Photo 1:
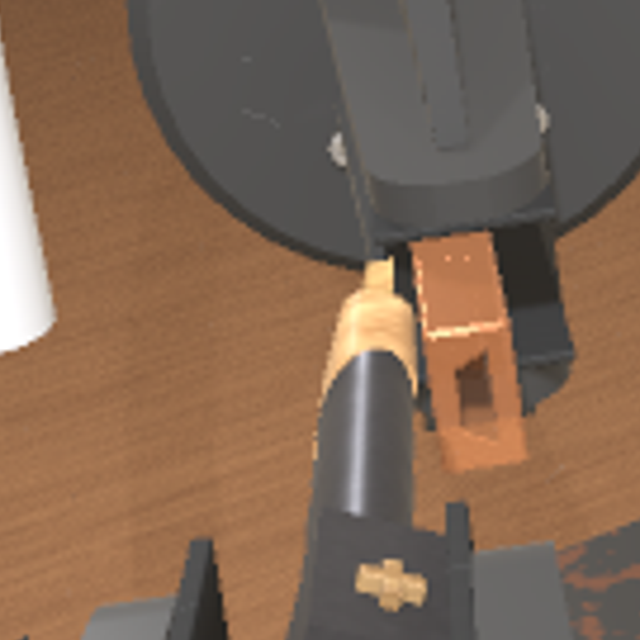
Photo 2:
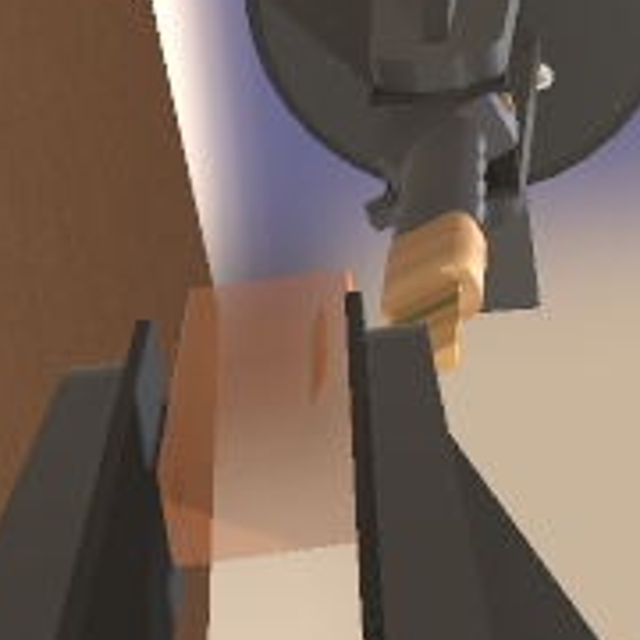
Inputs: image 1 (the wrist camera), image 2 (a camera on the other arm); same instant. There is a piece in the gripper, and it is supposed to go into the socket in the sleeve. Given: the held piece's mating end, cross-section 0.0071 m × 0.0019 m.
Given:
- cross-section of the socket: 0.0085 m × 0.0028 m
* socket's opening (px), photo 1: (476, 400)
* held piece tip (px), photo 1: (371, 295)
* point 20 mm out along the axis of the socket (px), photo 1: (498, 527)
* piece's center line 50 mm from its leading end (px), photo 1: (357, 581)
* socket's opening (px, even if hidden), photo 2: (275, 318)
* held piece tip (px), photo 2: (425, 369)
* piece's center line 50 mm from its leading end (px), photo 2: (442, 174)
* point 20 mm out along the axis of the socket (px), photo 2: (280, 225)
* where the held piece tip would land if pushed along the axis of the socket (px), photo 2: (427, 379)
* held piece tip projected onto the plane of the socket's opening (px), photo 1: (371, 286)
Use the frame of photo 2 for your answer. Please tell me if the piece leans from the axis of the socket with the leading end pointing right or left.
left
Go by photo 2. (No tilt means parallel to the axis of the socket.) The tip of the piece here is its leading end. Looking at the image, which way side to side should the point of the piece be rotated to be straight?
Right
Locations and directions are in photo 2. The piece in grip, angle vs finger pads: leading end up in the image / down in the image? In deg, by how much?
0 deg
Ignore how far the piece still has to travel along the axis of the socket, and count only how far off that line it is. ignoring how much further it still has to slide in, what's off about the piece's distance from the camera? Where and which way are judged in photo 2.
it's too far
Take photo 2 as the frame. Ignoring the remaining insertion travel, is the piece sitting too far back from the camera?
Yes.
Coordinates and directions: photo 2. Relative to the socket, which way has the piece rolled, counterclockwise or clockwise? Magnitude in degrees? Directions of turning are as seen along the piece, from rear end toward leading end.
clockwise, 22 deg
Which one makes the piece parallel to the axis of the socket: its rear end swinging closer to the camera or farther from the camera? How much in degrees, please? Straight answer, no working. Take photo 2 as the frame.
closer, 1 deg
